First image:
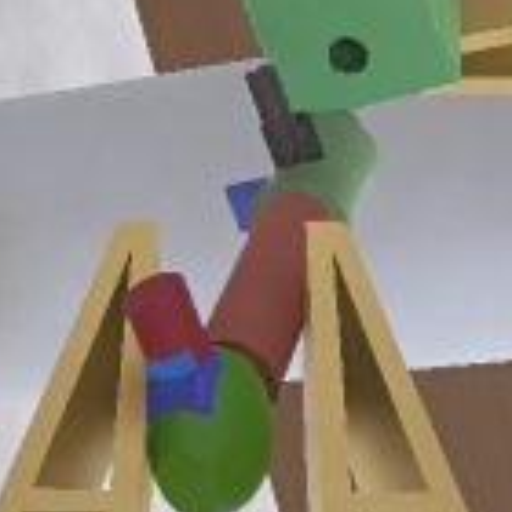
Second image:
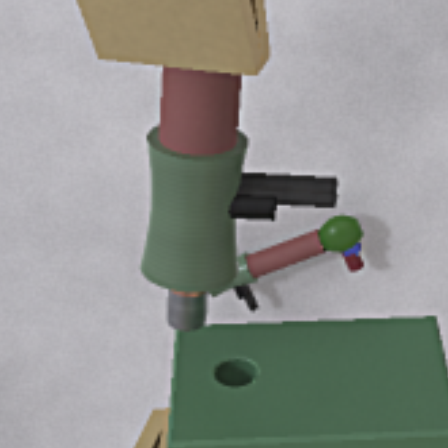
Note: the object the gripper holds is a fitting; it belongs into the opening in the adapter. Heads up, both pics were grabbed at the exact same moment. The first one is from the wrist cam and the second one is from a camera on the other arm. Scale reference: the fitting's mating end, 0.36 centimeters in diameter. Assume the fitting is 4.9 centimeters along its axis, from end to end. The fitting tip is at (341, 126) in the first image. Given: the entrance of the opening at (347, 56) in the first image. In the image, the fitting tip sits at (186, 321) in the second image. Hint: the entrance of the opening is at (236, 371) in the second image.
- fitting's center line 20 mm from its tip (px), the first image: (291, 243)
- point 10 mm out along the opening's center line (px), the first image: (339, 113)
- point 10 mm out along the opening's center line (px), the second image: (232, 280)
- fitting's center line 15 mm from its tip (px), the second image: (196, 168)
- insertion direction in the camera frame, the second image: [0.00, 0.90, 0.44]
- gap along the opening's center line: 4 mm
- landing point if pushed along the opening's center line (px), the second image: (188, 360)
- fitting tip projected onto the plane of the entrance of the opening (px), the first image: (345, 100)
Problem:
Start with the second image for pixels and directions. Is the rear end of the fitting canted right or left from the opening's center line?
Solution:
right
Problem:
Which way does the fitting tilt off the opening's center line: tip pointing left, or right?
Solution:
left
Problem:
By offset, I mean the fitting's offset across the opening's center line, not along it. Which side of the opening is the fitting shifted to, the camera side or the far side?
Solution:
The far side, 2 mm.
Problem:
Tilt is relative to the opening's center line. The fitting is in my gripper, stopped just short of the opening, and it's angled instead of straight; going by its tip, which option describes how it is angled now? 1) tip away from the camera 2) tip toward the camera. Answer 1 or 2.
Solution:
2
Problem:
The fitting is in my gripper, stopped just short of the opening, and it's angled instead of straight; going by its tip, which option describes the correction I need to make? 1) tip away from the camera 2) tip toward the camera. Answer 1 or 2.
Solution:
1
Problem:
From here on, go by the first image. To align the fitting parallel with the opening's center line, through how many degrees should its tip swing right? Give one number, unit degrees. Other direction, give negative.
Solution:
-8.0
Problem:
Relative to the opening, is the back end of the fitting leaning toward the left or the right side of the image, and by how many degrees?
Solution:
Toward the left side, 8.0 degrees
